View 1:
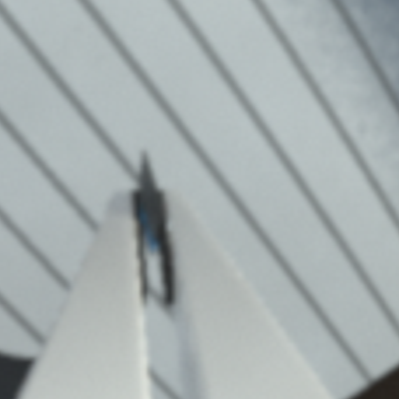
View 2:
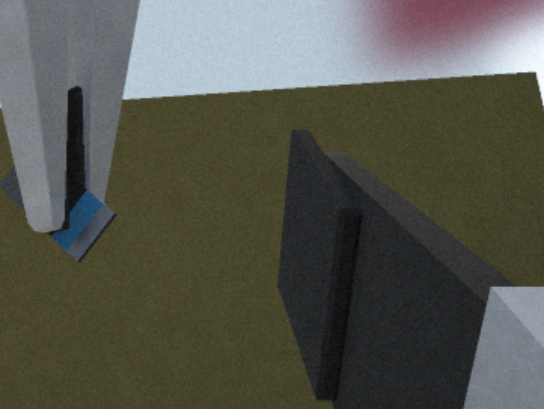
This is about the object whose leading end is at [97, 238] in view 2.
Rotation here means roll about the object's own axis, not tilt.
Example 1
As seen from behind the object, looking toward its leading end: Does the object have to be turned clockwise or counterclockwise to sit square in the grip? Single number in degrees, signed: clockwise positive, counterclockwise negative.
15.7
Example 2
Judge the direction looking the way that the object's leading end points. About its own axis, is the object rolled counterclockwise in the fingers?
yes
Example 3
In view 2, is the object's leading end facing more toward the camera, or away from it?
toward
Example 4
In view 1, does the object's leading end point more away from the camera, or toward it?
away
